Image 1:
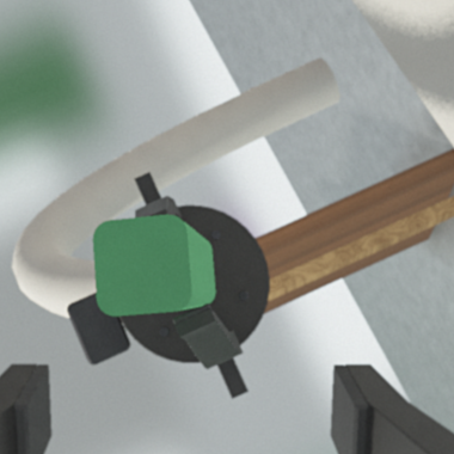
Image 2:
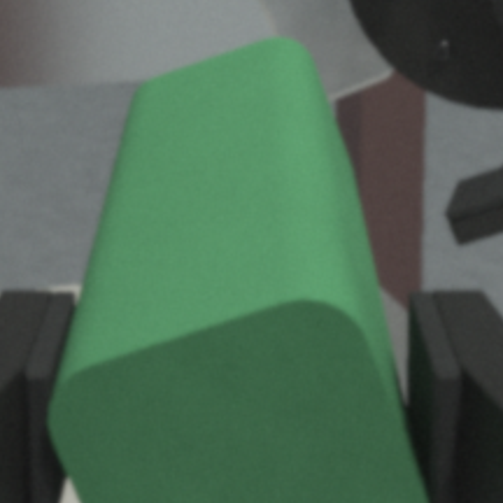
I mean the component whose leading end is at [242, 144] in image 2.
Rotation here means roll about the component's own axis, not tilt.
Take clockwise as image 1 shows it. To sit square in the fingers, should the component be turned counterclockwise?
yes
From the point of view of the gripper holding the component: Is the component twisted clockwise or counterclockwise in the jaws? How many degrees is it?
counterclockwise, 20°
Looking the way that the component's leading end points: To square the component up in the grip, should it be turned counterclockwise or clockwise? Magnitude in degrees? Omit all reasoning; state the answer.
clockwise, 20°
